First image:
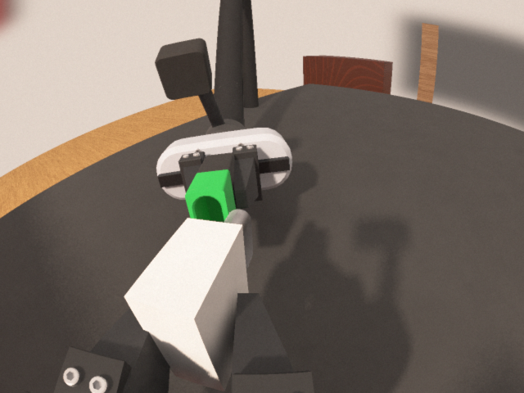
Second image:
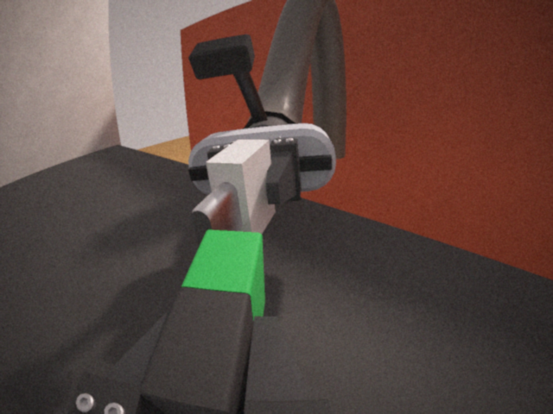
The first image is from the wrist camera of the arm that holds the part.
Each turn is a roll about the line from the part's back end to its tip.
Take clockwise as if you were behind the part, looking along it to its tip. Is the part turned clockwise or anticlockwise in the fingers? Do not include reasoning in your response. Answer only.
Anticlockwise
